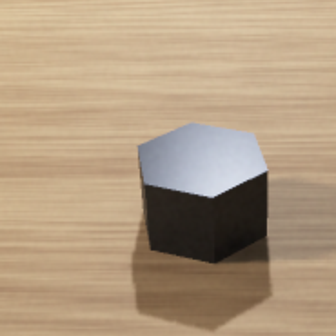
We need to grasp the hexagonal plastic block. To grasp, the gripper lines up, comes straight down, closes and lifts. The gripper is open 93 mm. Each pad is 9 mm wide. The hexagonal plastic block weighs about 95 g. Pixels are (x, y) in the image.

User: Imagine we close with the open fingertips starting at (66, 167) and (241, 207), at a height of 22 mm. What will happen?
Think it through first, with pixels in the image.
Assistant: Way in: a finger hits the hexagonal plastic block at (238, 184).
Answer: A finger hits the hexagonal plastic block on the way in.
